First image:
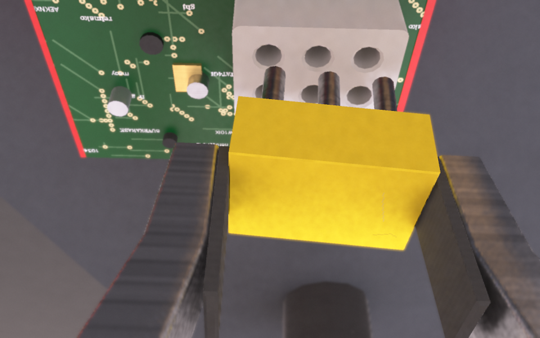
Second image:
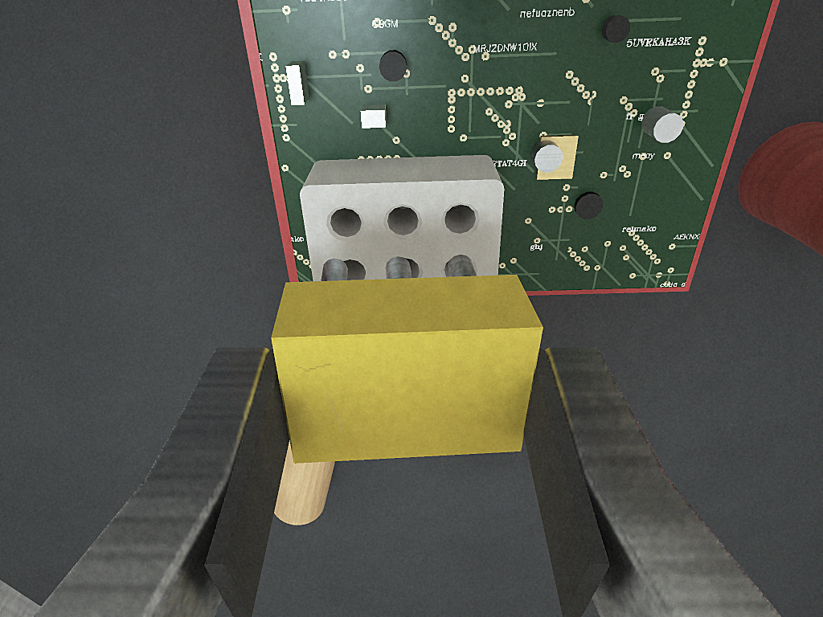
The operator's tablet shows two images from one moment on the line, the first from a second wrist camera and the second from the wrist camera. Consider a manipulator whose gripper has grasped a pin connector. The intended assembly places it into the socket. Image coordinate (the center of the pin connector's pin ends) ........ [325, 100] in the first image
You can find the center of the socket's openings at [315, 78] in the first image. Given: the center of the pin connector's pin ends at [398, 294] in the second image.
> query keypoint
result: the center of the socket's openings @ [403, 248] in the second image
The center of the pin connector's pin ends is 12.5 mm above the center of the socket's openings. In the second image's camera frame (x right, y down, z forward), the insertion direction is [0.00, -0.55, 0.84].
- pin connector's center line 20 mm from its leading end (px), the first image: [324, 165]
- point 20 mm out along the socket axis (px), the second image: [402, 297]
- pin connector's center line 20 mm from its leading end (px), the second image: [404, 357]
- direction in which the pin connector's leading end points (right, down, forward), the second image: [-0.07, -0.54, 0.84]
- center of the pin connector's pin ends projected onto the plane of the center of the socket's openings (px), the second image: [399, 263]
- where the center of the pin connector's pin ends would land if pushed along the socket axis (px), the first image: [321, 66]

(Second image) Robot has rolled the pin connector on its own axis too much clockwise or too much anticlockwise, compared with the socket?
clockwise

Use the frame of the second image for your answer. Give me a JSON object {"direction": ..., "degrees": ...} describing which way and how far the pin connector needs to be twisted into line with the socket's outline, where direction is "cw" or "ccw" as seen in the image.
{"direction": "ccw", "degrees": 2}

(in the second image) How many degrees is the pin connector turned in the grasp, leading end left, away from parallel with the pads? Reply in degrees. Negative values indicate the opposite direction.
4

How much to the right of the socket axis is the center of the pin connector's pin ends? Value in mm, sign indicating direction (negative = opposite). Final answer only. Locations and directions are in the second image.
-0.9

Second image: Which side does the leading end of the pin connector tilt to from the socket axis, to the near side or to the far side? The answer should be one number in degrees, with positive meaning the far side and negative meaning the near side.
0

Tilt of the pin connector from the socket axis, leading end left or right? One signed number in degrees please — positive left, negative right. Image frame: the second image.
4

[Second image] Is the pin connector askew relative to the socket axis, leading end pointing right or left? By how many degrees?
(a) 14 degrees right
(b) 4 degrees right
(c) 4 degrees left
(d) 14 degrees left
c

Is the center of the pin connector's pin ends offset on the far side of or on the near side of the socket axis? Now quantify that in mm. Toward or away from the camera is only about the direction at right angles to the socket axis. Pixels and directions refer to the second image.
far side, 3.8 mm

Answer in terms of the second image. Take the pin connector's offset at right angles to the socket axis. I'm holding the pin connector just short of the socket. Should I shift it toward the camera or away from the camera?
I should shift it toward the camera.
